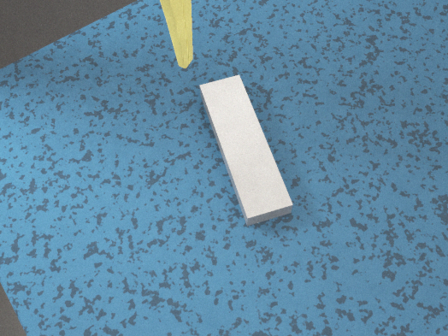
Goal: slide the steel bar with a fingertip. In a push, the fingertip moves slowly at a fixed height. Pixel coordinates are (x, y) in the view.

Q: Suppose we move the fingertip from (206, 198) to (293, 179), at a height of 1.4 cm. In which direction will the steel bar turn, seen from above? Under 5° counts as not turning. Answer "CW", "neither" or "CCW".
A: CCW
